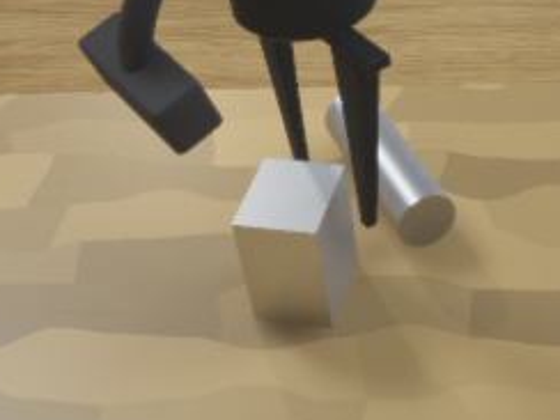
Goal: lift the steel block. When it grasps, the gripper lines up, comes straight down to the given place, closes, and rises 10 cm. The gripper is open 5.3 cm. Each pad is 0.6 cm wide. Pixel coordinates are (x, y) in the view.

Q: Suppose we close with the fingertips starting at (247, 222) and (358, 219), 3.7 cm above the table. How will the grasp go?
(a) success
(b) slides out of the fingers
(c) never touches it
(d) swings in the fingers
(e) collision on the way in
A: a
